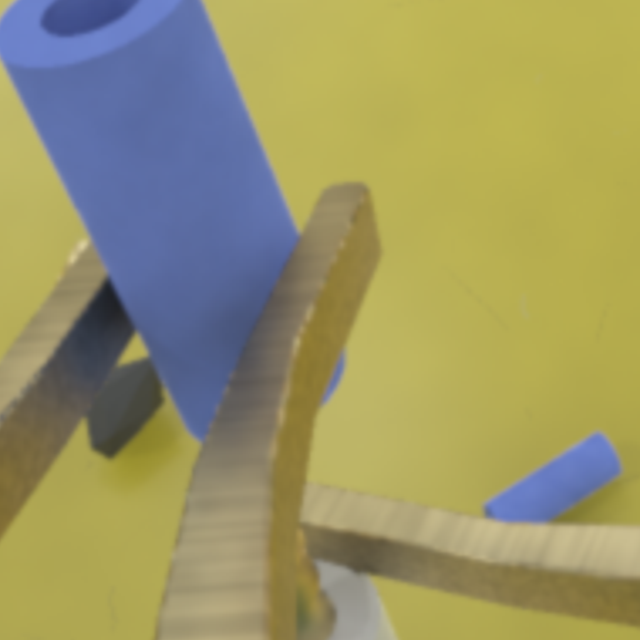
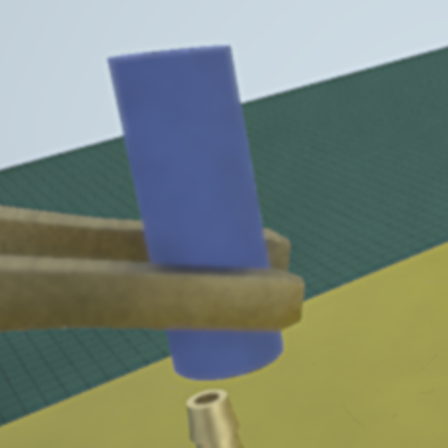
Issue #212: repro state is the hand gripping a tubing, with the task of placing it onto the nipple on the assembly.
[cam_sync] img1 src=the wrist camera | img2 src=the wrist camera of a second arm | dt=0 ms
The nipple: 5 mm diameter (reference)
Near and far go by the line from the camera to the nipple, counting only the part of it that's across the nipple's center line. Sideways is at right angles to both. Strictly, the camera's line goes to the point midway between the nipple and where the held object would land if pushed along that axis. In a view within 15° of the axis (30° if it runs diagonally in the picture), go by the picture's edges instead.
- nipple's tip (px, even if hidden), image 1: (230, 479)
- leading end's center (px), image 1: (265, 382)
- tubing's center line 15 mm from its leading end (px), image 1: (183, 203)
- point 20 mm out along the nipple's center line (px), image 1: (124, 252)
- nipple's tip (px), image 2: (206, 398)
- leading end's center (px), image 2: (230, 359)
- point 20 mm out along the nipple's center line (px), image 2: (159, 208)
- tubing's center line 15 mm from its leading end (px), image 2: (200, 209)
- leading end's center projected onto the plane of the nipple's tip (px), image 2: (240, 403)
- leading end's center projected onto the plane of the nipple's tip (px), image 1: (286, 432)
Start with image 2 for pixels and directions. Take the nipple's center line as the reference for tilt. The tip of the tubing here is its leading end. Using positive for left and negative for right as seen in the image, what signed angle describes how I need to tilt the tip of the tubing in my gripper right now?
-2°
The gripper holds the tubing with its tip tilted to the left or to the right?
The tip is tilted to the left.
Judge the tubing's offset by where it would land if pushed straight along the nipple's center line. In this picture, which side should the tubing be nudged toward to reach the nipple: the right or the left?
It should be nudged toward the left.
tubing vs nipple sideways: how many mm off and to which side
3 mm, right
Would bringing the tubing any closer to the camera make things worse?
Yes
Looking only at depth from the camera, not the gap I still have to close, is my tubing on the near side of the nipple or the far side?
It's on the near side.
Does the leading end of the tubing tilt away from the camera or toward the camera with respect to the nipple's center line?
toward
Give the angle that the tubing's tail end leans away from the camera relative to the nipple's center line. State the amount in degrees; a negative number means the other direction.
+2
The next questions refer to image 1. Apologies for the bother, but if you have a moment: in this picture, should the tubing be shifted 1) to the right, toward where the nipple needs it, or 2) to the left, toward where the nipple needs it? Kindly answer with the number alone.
2
